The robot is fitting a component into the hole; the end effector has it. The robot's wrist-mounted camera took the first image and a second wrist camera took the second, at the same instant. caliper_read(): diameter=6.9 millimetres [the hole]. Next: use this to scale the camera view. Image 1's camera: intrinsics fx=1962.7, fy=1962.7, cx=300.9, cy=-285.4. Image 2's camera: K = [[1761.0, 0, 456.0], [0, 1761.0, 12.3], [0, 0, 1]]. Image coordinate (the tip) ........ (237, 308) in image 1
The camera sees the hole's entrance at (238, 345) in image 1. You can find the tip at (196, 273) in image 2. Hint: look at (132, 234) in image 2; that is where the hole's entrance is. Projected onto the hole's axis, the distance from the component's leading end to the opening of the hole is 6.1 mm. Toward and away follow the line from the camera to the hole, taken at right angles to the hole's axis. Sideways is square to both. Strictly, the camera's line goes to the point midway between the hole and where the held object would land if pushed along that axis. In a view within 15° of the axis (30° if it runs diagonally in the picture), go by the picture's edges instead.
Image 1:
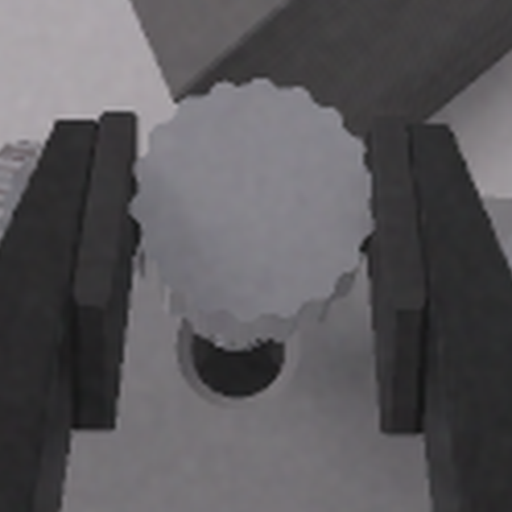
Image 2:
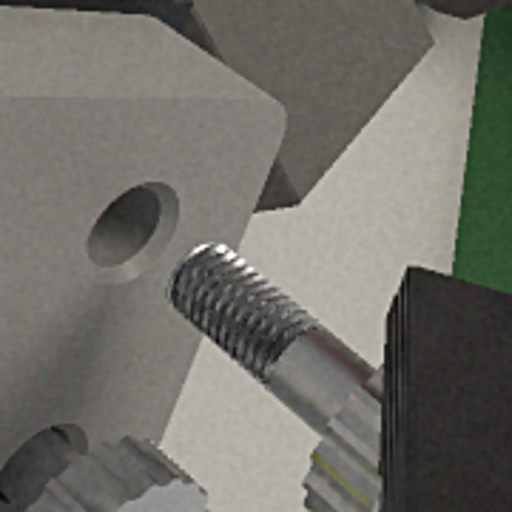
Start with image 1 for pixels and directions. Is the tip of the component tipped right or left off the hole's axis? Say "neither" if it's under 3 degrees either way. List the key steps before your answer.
Tip at (237, 308)
20 mm back along its center line: (250, 222)
If it were straight, that would be at (237, 223)
The difference has a component of 13.1 px right
At about 16.57 px/mm, that's 13.1 / 16.57 = 0.8 mm
Its rear end leans asin(0.8 / 20) = 2° that way, so its tip points left
Final answer: neither
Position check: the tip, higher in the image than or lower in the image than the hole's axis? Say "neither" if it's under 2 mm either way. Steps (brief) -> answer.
Tip at (237, 308), hole at (238, 345)
Gap along the axis ≈ 6.1 mm
Pushed straight in, it lands at (237, 330)
Its miss has a component of 14.6 px up in the image
Scale that way ≈ 14.25 px/mm
Offset = 14.6 / 14.25 = 1.0 mm
Final answer: neither
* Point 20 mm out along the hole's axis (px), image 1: (238, 268)
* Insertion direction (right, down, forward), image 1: [-0.03, 0.52, 0.86]
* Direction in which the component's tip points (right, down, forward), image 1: [-0.07, 0.52, 0.85]
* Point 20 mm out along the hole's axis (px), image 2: (316, 380)
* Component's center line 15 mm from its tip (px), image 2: (335, 392)
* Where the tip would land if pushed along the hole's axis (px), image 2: (143, 231)
